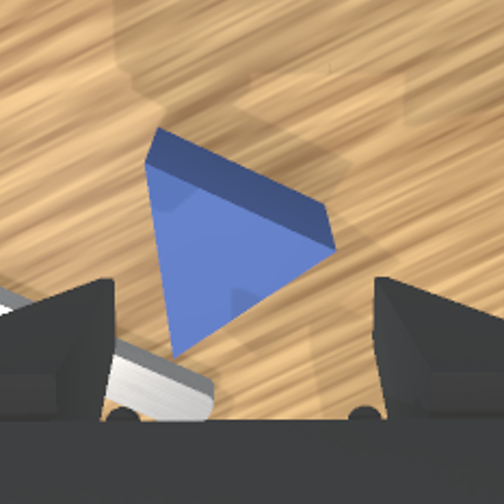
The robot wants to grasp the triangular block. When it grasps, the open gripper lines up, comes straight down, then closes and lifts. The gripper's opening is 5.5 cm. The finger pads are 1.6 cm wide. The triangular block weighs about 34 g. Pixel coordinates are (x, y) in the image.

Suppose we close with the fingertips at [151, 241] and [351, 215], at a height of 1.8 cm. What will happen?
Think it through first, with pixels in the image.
Way in: clear.
The fingers overlap it by 1.2 cm from their tips.
Width at the pads: 4.5 cm
Once gripped, the pads press on it head-on.
Weight: about 34 g
Center of mass: [220, 233], 0.7 cm horizontally from the middle of where it's gripped
The pads can hold that.
Answer: It's held firmly, and lifts cleanly.
